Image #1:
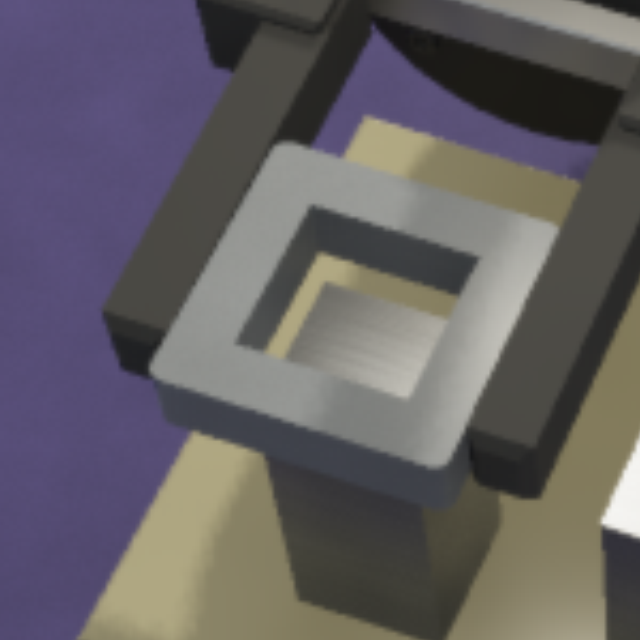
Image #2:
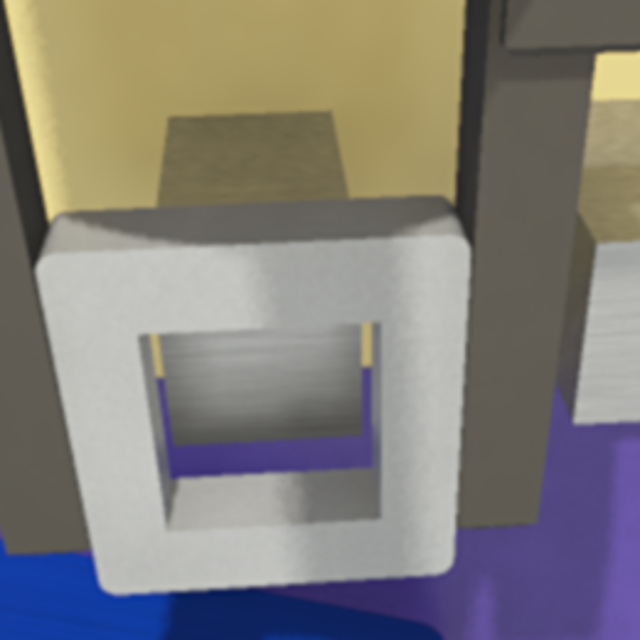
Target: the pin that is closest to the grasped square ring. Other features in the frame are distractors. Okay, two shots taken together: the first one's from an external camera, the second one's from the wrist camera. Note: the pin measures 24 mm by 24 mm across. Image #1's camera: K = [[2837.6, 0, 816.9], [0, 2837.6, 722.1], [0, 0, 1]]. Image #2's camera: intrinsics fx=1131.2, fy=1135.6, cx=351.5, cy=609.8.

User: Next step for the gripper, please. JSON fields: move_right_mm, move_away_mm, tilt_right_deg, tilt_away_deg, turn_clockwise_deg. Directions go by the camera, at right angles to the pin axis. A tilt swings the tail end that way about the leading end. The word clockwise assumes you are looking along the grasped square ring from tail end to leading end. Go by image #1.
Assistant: {"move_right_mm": -0.1, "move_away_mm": 0.4, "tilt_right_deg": 0, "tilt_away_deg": 0, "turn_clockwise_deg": 0}
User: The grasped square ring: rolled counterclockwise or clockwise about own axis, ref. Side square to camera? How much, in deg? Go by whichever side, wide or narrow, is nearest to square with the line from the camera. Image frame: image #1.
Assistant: Clockwise, 30.8°
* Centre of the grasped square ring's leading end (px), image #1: (366, 346)
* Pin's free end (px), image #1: (369, 371)
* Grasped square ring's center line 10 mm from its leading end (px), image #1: (359, 303)
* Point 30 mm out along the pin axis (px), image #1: (347, 237)
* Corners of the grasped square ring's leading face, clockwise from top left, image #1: (287, 188), (567, 275), (449, 515), (157, 421)
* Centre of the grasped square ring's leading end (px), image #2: (265, 383)
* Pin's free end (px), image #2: (261, 355)
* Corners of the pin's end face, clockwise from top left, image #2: (148, 263), (360, 254), (362, 435), (173, 446)
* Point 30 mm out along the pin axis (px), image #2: (267, 500)
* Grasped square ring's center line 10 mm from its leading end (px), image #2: (267, 429)
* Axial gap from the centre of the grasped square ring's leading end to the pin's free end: 6.3 mm
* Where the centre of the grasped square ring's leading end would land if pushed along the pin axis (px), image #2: (264, 357)
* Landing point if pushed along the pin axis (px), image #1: (370, 373)
